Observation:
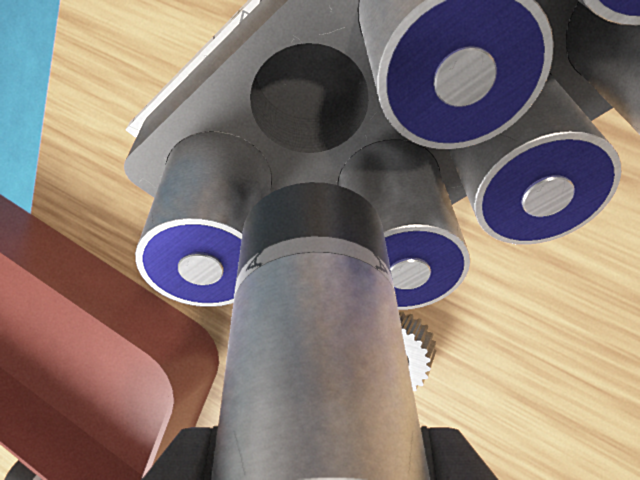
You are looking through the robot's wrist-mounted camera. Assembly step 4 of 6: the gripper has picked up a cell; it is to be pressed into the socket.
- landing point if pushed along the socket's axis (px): [310, 139]
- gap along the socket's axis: 43.4 mm
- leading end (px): [313, 237]
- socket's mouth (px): [309, 102]
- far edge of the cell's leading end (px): [314, 283]
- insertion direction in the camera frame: [-0.03, -0.69, 0.73]
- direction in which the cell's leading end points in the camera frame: [-0.03, -0.69, 0.73]
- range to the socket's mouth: 14.3 cm
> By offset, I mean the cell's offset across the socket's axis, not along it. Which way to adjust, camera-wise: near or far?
Near.
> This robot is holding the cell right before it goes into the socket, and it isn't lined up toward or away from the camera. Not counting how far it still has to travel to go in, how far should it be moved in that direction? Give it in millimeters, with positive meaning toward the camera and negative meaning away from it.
+12.1 mm
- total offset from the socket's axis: 12.1 mm
